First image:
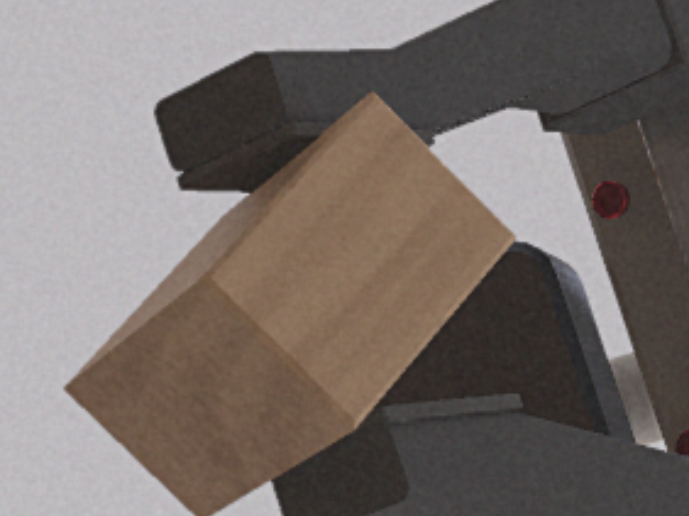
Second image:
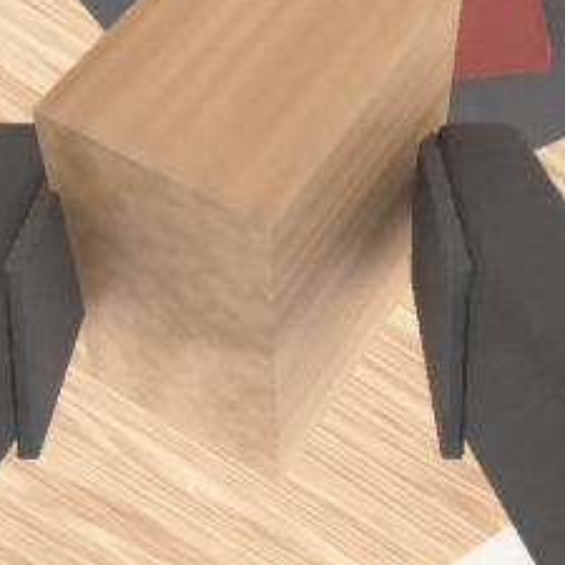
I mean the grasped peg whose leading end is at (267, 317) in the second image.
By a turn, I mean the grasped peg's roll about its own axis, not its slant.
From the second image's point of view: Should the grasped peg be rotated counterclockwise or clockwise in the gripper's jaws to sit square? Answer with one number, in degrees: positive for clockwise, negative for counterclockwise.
-31.4
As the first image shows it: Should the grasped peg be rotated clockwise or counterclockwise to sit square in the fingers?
Clockwise
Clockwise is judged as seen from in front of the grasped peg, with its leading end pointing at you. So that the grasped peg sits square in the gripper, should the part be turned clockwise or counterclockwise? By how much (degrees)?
31.4° clockwise
